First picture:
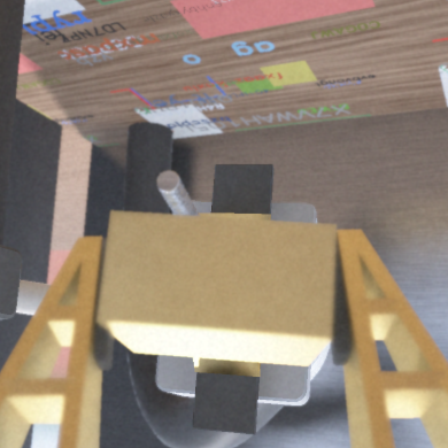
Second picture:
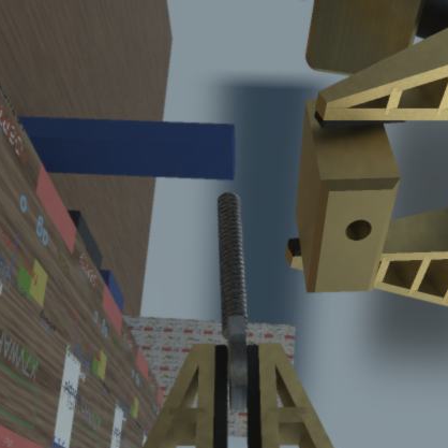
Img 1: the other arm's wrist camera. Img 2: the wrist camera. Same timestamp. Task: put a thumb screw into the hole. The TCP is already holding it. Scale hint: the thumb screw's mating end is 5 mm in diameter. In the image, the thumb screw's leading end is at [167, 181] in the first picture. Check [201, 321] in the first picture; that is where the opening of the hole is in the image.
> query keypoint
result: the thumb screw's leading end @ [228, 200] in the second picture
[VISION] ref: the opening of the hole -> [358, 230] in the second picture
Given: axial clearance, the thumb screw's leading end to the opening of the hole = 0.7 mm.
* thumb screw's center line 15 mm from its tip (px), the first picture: [183, 207]
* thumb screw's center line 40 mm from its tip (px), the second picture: [236, 363]
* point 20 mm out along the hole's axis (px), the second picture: [373, 294]
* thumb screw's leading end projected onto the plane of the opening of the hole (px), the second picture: [228, 198]
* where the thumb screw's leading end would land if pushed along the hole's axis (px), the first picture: [167, 179]
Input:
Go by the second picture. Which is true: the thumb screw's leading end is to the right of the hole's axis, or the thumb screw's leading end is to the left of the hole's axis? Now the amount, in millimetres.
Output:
left, 26 mm
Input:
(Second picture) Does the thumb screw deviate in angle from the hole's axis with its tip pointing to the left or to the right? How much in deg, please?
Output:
right, 1 degree
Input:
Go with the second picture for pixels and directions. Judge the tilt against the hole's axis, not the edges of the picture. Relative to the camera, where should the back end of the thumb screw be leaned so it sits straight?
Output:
Toward the camera
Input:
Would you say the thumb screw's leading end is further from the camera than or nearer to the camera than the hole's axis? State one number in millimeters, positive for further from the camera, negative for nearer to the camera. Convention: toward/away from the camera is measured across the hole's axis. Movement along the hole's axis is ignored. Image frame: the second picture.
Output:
-15
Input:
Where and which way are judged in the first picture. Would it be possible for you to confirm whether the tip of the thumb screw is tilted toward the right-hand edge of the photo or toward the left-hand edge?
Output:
It is tilted toward the left-hand edge.
